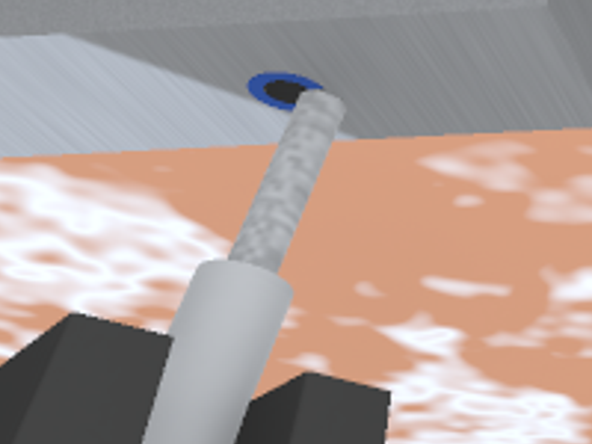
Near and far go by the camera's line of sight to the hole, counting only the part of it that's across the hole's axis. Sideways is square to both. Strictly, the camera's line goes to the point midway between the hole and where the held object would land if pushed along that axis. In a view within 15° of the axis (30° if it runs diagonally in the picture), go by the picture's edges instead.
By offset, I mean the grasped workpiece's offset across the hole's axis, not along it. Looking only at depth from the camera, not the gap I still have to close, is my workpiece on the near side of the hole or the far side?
It's on the near side.
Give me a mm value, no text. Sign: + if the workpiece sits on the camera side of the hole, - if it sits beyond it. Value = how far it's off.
4
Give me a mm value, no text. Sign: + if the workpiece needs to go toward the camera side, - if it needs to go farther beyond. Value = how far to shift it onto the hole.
-4
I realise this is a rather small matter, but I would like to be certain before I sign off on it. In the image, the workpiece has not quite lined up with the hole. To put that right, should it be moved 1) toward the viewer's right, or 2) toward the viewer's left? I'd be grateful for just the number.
2
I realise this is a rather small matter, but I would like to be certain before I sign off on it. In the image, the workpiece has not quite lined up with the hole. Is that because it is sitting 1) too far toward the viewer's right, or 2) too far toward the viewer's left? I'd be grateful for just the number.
1
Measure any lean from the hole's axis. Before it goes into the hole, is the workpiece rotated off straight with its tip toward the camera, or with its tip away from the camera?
It's rotated with its tip away from the camera.
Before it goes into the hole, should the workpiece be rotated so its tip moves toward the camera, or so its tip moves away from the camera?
It should be rotated so its tip moves toward the camera.
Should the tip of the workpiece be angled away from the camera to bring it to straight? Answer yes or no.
no
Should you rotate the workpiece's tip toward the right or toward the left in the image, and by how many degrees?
Toward the left, 7°
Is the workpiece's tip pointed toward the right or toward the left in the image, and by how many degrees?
Toward the right, 7°
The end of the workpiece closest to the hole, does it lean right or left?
It leans right.
